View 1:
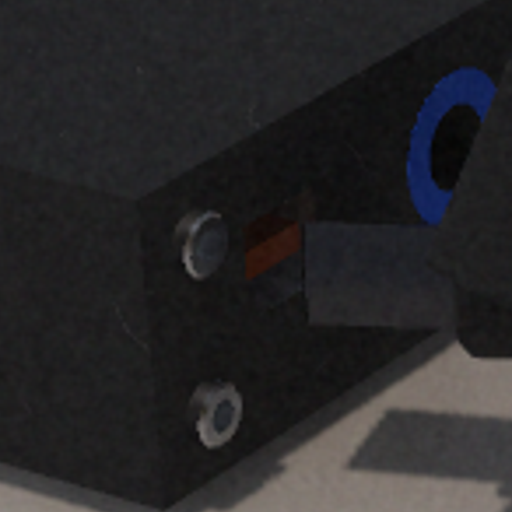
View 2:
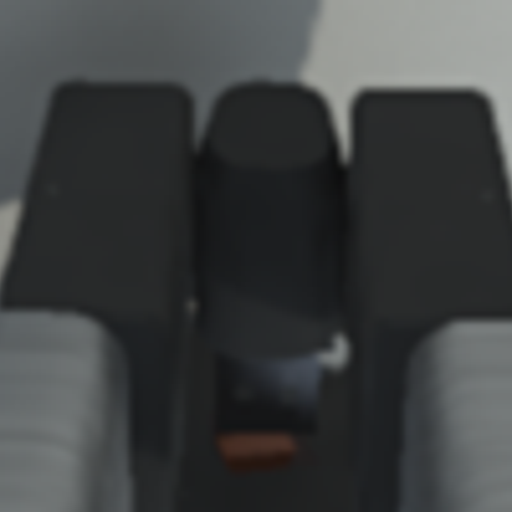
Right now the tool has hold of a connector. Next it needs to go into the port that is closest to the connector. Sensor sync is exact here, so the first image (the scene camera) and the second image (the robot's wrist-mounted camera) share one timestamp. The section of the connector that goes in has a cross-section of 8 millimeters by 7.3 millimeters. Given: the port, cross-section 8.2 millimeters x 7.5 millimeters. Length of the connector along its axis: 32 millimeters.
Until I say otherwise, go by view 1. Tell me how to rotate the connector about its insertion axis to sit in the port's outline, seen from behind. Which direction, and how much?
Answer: Counterclockwise, 23 degrees
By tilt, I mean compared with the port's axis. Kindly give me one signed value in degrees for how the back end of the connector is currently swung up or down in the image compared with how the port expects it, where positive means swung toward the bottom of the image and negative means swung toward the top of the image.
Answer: -12°
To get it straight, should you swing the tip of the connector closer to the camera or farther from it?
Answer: farther
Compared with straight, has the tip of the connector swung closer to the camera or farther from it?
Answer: closer
